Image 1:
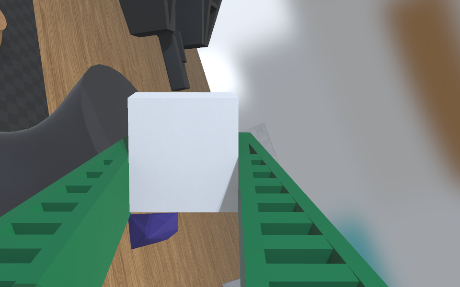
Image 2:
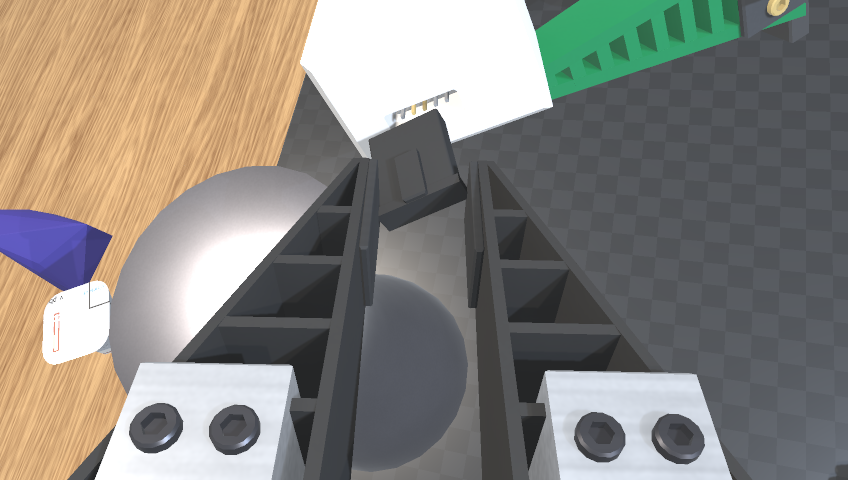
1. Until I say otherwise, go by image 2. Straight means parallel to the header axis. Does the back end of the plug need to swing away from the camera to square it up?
No
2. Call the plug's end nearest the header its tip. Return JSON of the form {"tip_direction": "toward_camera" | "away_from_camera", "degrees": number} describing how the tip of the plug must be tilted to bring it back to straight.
{"tip_direction": "away_from_camera", "degrees": 8}
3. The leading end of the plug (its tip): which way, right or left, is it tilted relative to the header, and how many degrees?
Left, 11°
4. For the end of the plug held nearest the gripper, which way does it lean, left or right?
right
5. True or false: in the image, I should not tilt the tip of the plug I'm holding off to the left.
True
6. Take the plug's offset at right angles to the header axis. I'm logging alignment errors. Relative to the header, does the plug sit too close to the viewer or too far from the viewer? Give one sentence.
It sits too far from the viewer.
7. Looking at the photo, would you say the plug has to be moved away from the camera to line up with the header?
No
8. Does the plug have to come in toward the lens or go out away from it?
in
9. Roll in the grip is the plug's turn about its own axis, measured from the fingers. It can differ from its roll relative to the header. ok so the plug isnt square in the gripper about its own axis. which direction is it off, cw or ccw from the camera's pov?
ccw
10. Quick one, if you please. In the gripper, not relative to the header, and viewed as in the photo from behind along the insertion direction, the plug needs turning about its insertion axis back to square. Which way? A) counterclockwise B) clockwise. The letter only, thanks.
B
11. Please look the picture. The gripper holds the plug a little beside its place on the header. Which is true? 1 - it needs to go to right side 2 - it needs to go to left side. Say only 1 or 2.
1
